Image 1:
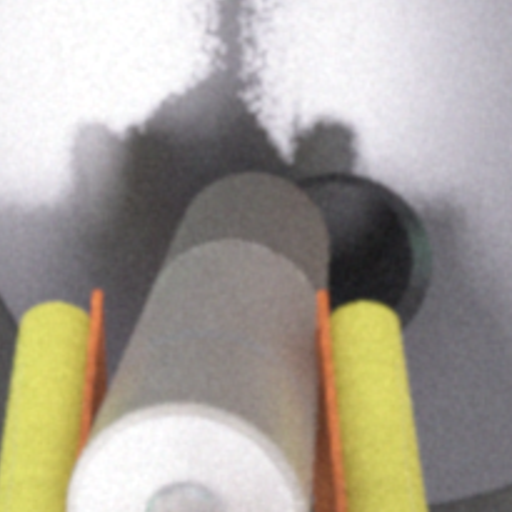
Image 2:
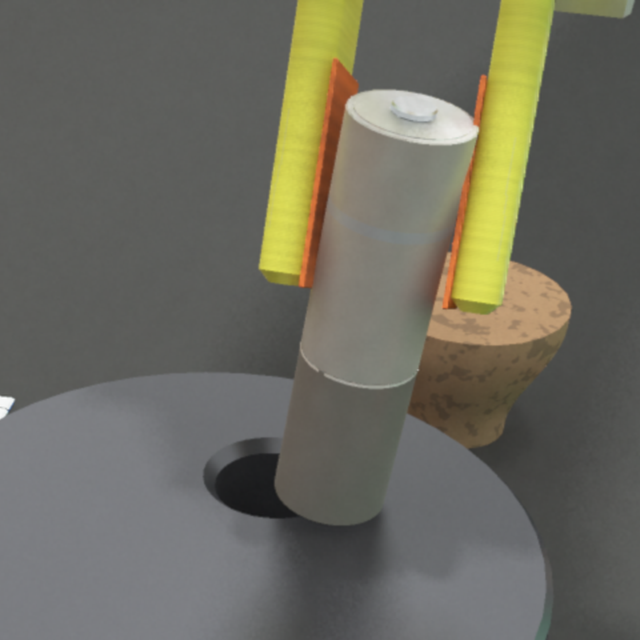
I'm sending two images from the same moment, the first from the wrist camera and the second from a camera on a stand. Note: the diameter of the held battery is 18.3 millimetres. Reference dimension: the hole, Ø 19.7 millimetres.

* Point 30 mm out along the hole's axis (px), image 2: (281, 318)
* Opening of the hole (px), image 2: (273, 476)
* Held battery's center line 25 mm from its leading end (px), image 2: (357, 363)
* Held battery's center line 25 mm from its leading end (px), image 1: (234, 321)
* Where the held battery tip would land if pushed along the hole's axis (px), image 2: (328, 497)
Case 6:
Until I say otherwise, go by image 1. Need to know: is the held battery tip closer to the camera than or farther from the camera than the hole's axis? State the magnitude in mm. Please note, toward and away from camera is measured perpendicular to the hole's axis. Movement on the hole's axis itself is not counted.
5.0 mm closer
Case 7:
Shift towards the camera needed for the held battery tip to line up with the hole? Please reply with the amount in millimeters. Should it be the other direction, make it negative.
-5.0
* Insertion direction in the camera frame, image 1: [0.00, -0.13, 0.99]
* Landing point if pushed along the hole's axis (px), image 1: (253, 241)
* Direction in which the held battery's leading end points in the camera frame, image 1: [0.11, -0.13, 0.99]
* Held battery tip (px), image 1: (253, 244)
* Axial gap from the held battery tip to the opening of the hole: 1.1 mm
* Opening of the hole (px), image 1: (336, 265)
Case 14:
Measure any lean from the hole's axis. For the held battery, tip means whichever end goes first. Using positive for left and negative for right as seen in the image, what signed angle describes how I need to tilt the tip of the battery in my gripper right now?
6°
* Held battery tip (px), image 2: (329, 492)
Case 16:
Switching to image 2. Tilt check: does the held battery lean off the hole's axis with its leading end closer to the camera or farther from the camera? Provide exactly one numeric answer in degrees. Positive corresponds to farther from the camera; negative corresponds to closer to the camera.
1
